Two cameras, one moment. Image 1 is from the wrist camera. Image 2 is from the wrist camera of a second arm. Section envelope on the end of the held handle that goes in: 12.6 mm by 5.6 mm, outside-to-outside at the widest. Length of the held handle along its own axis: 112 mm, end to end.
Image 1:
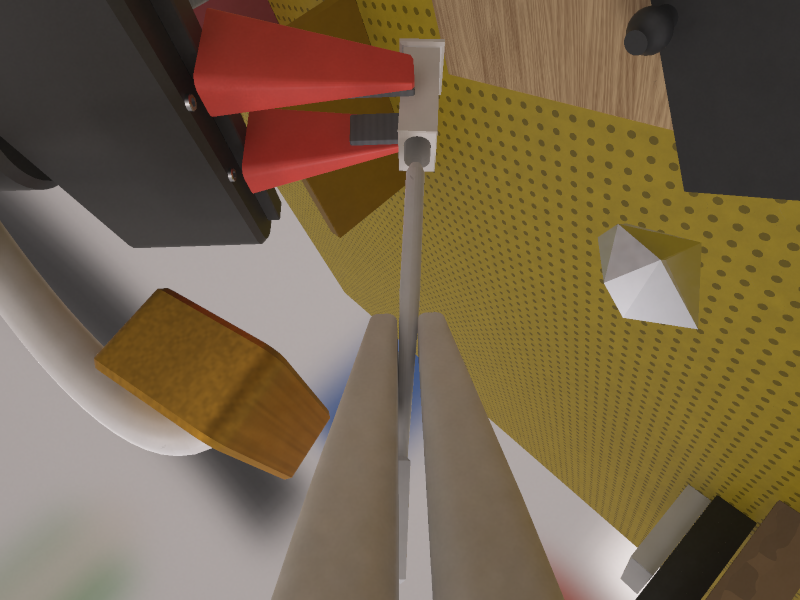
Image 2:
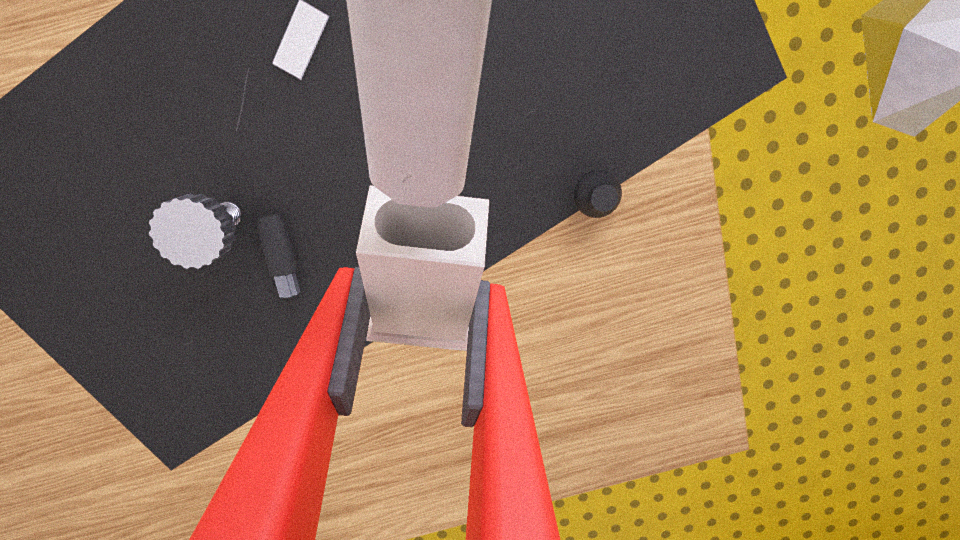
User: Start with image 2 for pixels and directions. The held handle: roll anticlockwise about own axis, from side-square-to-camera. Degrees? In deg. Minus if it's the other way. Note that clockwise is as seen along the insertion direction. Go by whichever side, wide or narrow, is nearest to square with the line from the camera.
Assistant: -7

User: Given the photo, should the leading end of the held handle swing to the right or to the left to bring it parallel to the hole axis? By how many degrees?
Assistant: 0 degrees

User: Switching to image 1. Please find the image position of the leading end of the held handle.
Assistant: [415, 169]

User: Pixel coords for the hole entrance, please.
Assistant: [417, 153]

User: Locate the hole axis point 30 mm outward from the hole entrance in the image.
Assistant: [412, 233]

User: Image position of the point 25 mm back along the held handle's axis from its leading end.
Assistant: [412, 239]

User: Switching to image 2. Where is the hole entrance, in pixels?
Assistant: [425, 223]

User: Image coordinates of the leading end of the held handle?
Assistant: [417, 195]

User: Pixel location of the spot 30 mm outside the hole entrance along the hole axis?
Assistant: [430, 68]

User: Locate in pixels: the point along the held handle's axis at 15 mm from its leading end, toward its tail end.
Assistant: [418, 120]

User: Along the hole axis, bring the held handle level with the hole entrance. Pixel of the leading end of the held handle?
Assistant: [417, 223]

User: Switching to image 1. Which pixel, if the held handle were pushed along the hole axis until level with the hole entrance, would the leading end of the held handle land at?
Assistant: [416, 150]
